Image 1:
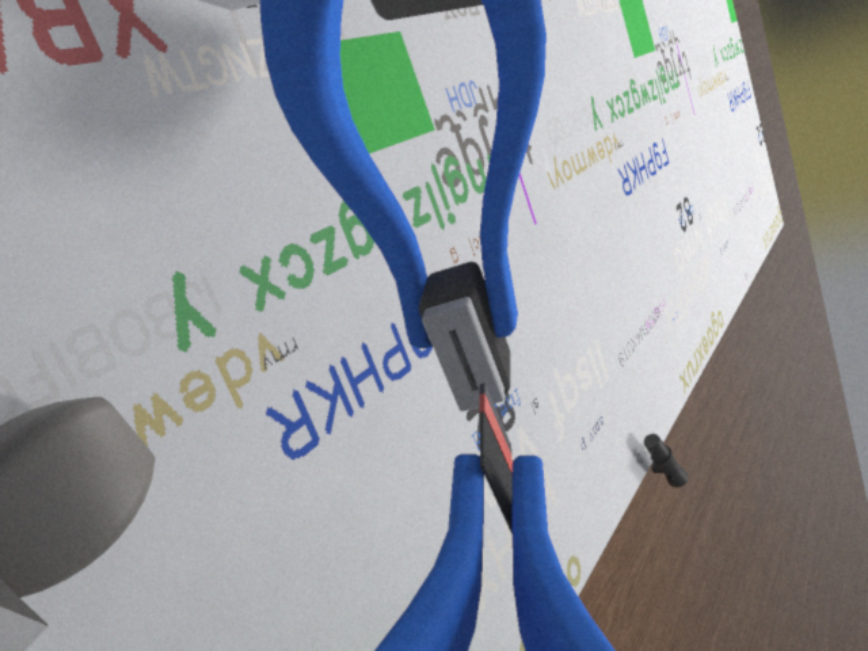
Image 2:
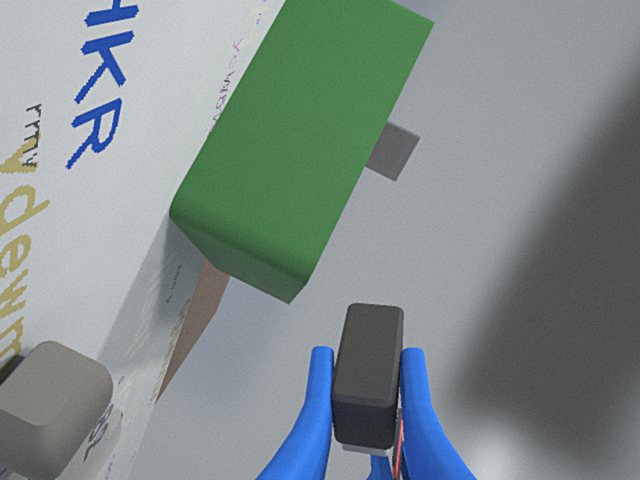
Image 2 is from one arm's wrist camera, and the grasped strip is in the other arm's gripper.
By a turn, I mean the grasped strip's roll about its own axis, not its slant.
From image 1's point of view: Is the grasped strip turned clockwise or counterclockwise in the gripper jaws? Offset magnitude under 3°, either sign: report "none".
counterclockwise
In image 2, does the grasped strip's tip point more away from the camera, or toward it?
toward
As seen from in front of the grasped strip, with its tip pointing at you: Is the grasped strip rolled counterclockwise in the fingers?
no
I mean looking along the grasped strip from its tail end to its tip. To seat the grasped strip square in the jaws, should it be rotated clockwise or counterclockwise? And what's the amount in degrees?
clockwise, 20°
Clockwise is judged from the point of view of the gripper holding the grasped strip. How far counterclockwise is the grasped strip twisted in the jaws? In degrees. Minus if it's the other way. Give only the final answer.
20
